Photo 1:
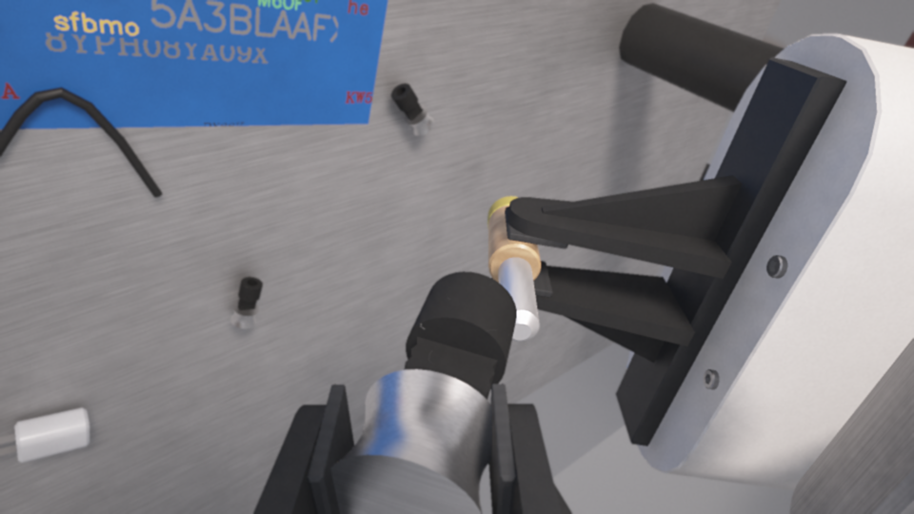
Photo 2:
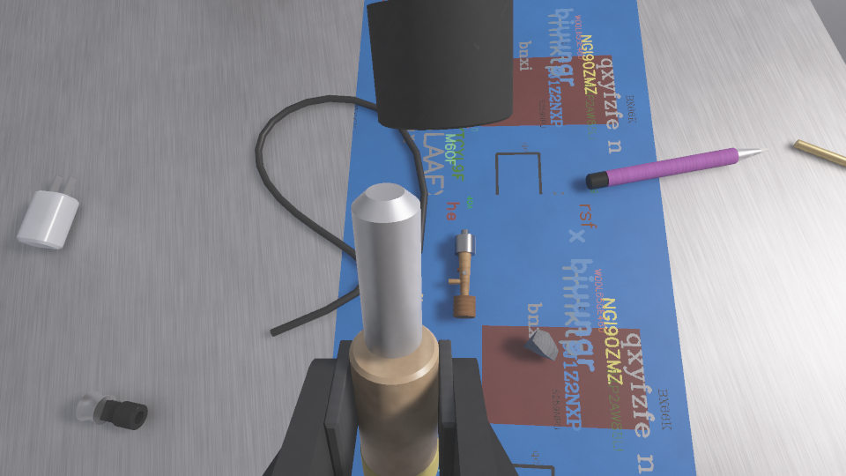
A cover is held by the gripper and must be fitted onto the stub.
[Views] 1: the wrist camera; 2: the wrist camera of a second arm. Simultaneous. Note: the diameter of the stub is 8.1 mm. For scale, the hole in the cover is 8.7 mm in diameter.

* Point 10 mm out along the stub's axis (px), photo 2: [380, 104]
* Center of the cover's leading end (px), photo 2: [444, 118]
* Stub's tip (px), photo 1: [520, 331]
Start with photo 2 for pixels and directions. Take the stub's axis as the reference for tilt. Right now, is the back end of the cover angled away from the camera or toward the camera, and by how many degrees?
Away from the camera, 10 degrees
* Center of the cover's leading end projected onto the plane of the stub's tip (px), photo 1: [472, 294]
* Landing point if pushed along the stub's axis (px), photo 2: [444, 153]
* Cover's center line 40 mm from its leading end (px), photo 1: [404, 504]
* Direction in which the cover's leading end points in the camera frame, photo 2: [0.07, 0.92, 0.38]
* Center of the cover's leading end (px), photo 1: [471, 308]
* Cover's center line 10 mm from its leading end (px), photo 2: [440, 34]
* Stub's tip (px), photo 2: [385, 191]
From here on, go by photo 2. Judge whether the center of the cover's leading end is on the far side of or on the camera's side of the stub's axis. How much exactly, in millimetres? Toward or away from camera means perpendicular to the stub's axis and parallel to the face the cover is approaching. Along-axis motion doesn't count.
Far side, 11.1 mm
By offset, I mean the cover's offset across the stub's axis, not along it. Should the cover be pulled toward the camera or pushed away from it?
pulled
